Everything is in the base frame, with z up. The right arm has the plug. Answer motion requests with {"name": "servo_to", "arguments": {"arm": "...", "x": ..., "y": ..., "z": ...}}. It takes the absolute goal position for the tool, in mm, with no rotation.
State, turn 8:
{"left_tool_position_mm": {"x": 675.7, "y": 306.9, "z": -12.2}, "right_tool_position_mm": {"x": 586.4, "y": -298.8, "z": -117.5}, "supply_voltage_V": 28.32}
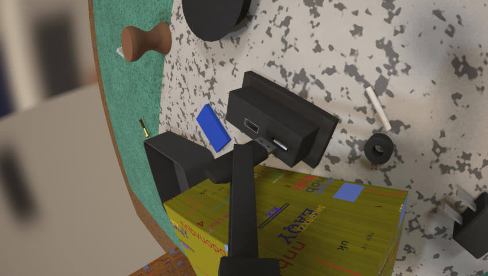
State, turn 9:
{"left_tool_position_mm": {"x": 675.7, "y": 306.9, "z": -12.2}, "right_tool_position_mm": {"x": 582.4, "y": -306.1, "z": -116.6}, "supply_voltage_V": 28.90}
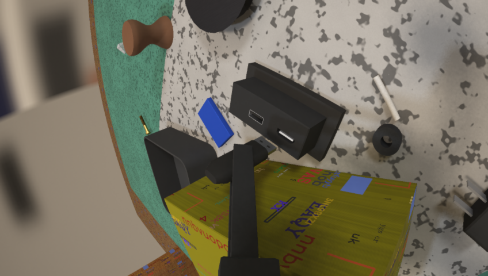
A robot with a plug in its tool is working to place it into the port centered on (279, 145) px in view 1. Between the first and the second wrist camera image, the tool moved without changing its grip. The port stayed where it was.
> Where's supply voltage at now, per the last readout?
28.90 V

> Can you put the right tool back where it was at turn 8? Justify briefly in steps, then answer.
Now at {"x": 582.4, "y": -306.1, "z": -116.6}
Move by {"x": 4.0, "y": 7.3, "z": -0.9}
x: 582.4 + 4.0 = 586.4
y: -306.1 + 7.3 = -298.8
z: -116.6 - 0.9 = -117.5
Answer: {"name": "servo_to", "arguments": {"arm": "right", "x": 586.4, "y": -298.8, "z": -117.5}}
